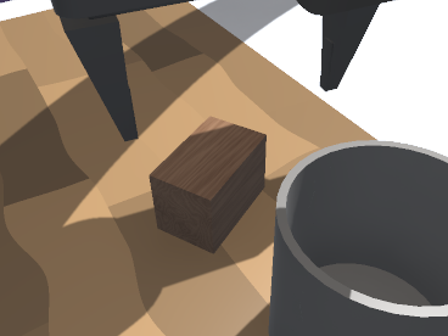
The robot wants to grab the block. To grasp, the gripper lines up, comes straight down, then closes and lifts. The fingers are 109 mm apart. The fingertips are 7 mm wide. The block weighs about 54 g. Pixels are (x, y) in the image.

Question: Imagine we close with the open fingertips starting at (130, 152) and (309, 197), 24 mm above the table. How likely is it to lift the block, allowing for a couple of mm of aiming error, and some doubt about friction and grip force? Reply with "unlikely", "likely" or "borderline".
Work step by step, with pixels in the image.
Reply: Way in: clear.
The fingers overlap it by 17 mm from their tips.
Width at the pads: 38 mm
Once gripped, the pads press on it about 10° from head-on.
Weight: about 54 g
Center of mass: (211, 181), 4 mm horizontally from the middle of where it's gripped
The pads can hold that.
Answer: likely
